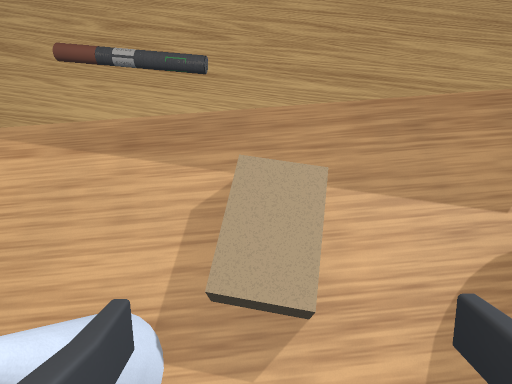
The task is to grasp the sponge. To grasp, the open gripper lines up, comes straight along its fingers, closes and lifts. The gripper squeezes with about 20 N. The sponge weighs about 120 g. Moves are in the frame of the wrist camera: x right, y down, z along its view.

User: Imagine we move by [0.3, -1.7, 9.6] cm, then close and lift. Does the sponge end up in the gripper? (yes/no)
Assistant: no
